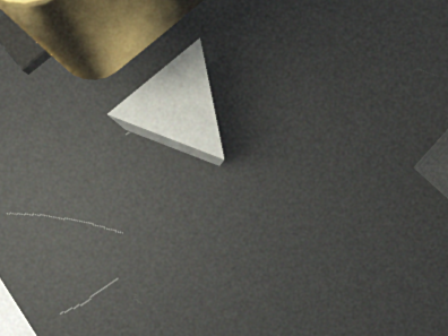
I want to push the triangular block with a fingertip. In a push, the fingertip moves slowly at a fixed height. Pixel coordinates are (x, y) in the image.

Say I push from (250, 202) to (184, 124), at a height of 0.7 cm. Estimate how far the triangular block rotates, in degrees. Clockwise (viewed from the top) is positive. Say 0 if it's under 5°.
0
